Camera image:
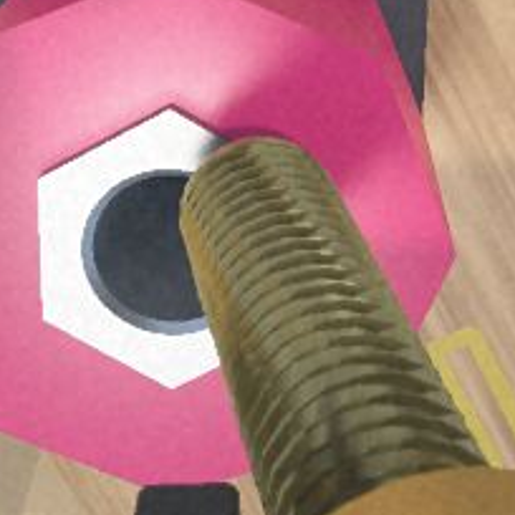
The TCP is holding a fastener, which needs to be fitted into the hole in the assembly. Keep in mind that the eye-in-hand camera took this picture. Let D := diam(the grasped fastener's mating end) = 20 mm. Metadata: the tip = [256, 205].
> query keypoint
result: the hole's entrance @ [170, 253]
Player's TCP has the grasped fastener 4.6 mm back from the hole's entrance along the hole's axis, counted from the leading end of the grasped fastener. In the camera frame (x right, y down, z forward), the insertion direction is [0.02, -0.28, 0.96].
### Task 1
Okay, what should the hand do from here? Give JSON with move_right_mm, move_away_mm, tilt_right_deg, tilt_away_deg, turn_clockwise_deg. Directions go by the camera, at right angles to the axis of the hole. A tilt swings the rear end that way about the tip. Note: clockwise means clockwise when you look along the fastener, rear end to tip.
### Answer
{"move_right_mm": -9.6, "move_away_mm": 10.7, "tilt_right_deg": -13, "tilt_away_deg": -2, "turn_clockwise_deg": 0}
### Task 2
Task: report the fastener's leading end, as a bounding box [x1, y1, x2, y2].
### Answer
[184, 138, 325, 269]
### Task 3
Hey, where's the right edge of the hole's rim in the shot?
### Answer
[249, 268]
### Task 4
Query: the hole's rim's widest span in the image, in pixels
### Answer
160 px
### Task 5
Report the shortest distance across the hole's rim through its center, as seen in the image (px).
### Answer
146 px
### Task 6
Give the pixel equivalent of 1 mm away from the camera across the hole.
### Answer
7.0
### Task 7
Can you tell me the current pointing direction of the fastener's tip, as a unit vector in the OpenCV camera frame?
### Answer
[-0.20, -0.35, 0.92]
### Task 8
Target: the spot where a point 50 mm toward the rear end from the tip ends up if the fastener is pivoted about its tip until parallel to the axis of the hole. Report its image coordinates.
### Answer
[232, 411]
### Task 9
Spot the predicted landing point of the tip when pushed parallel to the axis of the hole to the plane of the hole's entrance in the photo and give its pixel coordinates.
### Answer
[257, 192]
